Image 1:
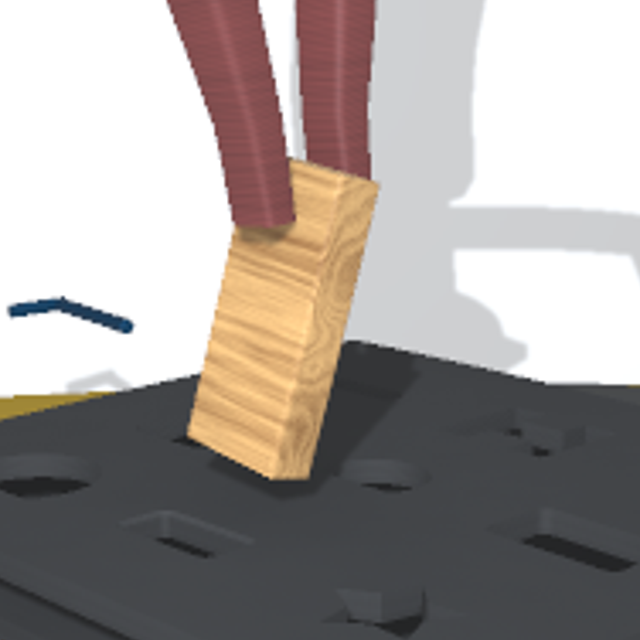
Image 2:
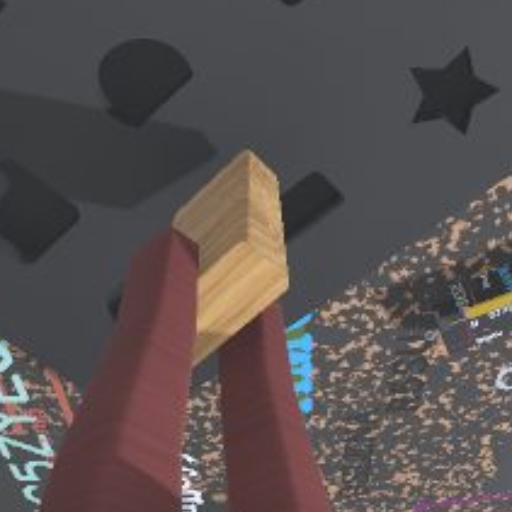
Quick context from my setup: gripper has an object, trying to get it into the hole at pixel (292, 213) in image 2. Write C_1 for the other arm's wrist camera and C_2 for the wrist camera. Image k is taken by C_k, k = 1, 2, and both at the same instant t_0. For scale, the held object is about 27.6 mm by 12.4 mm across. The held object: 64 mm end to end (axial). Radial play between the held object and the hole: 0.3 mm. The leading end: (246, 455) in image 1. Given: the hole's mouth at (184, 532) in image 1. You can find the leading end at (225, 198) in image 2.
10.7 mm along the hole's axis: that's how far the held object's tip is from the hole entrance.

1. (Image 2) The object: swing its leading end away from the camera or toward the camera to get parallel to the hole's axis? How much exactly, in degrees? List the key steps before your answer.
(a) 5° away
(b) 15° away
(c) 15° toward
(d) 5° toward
Leading end at (225, 198)
50 mm back along its center line: (216, 277)
If it were straight, that would be at (226, 327)
The difference has a component of 45.9 px toward the camera
At about 3.63 px/mm, that's 45.9 / 3.63 = 12.6 mm
Its back end leans asin(12.6 / 50) = 15° that way, so its leading end points away from the camera
Answer: c
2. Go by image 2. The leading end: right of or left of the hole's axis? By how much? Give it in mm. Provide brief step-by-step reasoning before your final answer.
Leading end at (225, 198), hole at (292, 213)
Gap along the axis ≈ 10.7 mm
Pushed straight in, it lands at (225, 177)
Its miss has a component of 63.7 px left
Scale that way ≈ 3.51 px/mm
Offset = 63.7 / 3.51 = 18.1 mm
Answer: left, 18.1 mm
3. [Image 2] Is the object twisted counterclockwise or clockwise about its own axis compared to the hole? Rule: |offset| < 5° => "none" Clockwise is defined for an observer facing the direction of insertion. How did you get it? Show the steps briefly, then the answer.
Across its leading end, its midline runs from (209, 182) to (241, 213)
Matched to the hole, that would run from (209, 182) to (241, 213)
So it's rolled about 0°
Answer: none
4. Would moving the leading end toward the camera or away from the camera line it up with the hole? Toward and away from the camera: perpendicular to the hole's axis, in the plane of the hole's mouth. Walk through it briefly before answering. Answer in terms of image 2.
Image 2: leading end at (225, 198), hole at (292, 213)
Image 1: leading end at (246, 455), hole at (184, 532)
Let g be the gap along the axis, d the offset away from image 2's camera, and s the offset to the right in image 2
s ≈ -18.1 mm
In image 2 it looks -6.8 mm out along the axis: 0.57 g + 0.82 d + 0.06 s = -6.8
In image 1 it looks 16.2 mm out along the axis: 0.94 g - 0.01 d - 0.33 s = 16.2
Solving: g = 10.7 mm, d = -14.4 mm
Answer: away
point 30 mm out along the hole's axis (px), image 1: (178, 391)
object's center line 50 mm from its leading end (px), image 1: (299, 230)
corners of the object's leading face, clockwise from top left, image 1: (184, 434), (225, 434), (310, 477), (270, 478)
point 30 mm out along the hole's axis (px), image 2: (301, 279)
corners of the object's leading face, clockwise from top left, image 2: (173, 215), (246, 147), (279, 180), (205, 246)
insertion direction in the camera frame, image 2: [0.01, -0.66, 0.75]
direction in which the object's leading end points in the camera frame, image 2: [0.06, -0.45, 0.89]
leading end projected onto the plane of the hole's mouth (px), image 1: (247, 502)
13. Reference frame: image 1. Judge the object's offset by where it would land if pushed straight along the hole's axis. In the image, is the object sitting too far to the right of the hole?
Yes
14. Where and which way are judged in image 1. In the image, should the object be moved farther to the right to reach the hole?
No
